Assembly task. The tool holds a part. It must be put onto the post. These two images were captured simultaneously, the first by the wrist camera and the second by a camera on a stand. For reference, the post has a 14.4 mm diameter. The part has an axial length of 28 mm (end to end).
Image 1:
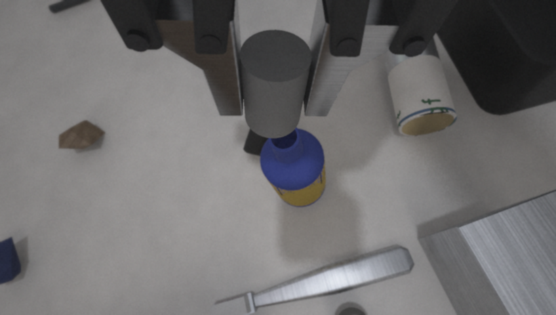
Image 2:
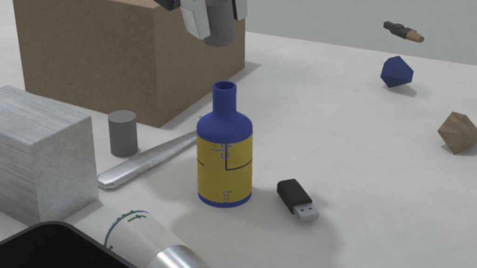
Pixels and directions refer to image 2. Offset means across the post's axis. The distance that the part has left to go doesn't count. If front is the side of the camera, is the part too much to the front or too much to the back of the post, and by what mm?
Too much to the back, 4 mm.
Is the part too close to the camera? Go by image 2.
No.
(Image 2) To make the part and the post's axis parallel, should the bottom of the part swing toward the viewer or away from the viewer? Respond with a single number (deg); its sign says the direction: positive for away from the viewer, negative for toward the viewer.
-13
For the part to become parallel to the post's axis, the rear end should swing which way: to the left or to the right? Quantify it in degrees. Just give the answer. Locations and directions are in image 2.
right, 6°
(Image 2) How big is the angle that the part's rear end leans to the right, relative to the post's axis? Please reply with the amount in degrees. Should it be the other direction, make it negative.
-6
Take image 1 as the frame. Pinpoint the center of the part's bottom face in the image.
[272, 115]
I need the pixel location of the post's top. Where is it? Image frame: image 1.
[283, 136]
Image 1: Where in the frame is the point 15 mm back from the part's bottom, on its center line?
[274, 86]
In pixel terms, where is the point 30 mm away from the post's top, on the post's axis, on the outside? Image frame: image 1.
[271, 101]
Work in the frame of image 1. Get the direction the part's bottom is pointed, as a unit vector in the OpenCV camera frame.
[-0.05, 0.46, 0.89]
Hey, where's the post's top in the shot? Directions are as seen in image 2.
[224, 85]
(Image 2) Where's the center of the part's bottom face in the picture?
[219, 38]
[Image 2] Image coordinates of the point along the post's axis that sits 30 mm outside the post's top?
[224, 38]
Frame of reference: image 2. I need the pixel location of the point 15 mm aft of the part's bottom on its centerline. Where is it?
[216, 15]
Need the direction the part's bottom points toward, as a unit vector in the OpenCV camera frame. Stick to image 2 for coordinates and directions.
[0.10, 0.75, 0.65]
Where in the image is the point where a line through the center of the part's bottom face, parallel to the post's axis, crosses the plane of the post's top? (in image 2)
[219, 83]
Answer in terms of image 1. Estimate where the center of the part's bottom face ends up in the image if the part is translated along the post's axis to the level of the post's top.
[284, 146]
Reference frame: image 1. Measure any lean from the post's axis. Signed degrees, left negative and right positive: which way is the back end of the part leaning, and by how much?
+14°
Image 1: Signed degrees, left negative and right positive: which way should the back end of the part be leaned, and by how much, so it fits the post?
-14°
